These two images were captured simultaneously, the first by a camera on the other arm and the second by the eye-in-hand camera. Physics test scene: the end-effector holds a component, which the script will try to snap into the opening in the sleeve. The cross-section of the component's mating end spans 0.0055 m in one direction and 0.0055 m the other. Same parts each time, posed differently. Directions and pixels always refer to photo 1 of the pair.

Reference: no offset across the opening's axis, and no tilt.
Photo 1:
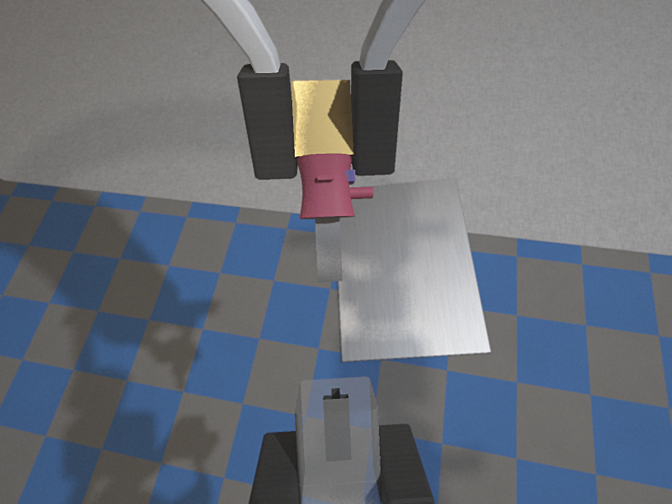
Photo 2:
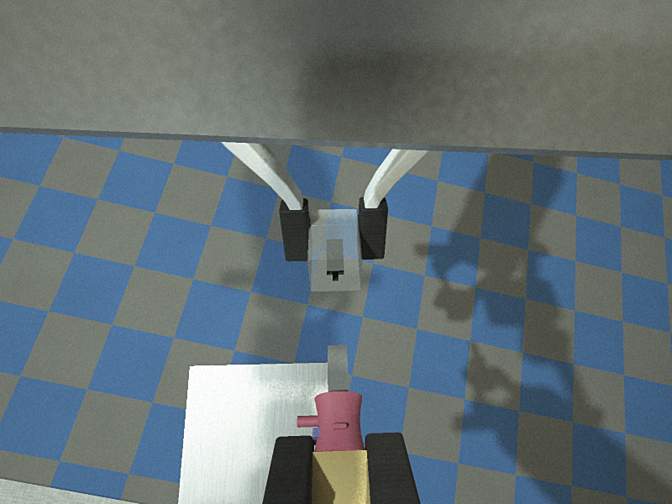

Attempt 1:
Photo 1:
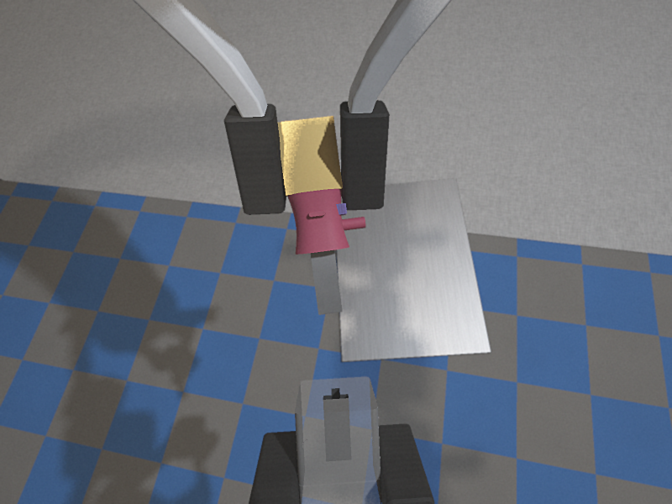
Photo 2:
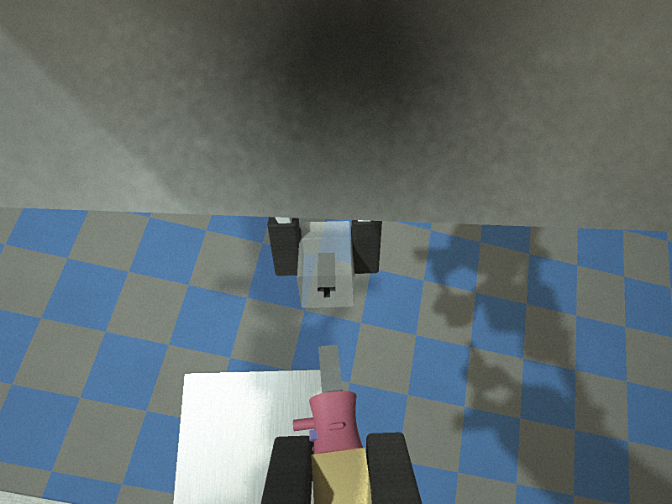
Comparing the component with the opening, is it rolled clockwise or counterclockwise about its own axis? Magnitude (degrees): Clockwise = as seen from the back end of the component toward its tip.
0 deg
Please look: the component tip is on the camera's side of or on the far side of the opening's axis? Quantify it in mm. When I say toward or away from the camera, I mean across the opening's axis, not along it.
far side, 1.3 mm
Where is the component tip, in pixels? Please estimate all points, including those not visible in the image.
(330, 311)
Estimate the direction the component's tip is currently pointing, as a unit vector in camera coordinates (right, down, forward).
[0.13, 0.99, 0.05]
